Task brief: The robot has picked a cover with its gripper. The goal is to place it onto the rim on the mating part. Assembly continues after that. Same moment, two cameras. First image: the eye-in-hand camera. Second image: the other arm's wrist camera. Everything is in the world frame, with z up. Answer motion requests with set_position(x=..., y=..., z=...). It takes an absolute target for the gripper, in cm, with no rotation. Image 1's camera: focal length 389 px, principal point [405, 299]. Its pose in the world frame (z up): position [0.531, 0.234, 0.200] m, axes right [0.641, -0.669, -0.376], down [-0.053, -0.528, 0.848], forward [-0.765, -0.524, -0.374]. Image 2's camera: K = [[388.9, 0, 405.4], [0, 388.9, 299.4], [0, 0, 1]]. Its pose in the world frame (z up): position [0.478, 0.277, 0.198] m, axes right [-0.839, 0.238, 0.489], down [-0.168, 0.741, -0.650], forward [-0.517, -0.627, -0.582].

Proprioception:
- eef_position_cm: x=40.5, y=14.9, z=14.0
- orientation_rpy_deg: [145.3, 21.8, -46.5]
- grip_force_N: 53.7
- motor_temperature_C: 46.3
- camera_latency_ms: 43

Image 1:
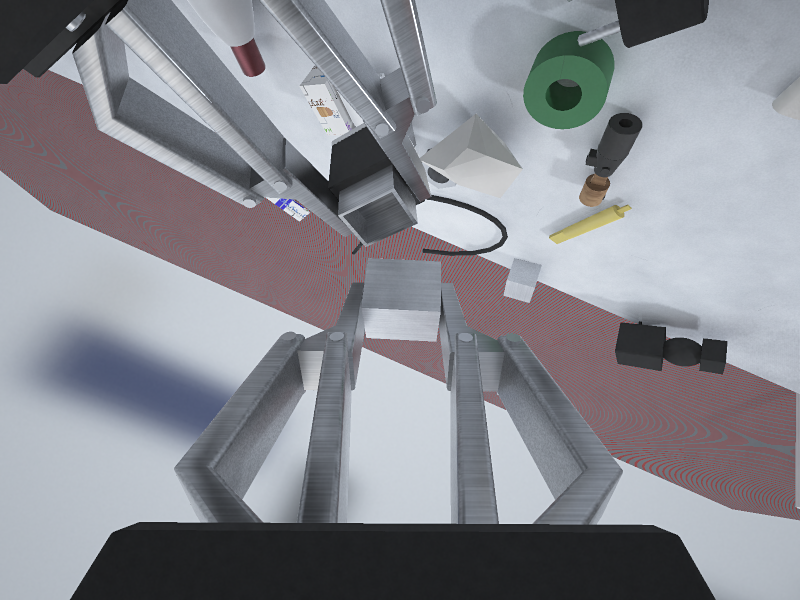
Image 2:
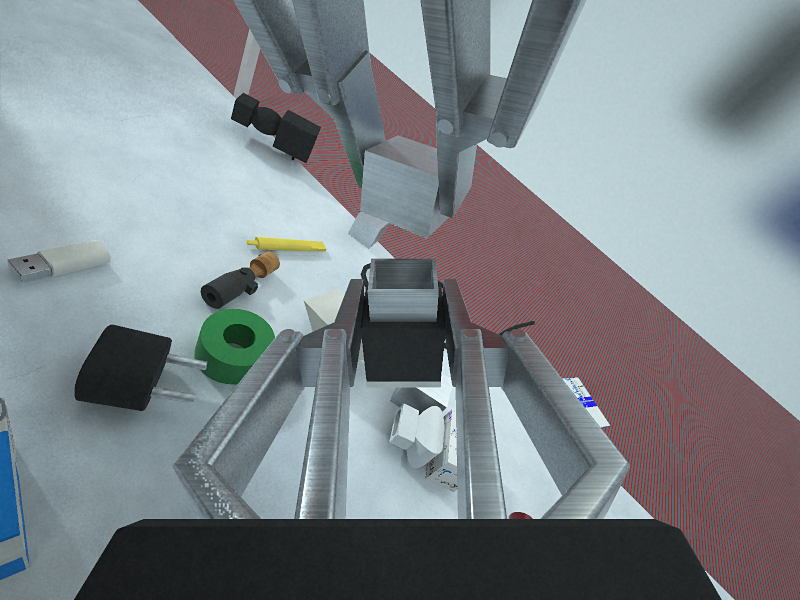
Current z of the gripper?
14.0 cm
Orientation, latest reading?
[145.3, 21.8, -46.5]
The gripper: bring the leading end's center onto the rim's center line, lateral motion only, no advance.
set_position(x=41.3, y=17.2, z=13.9)
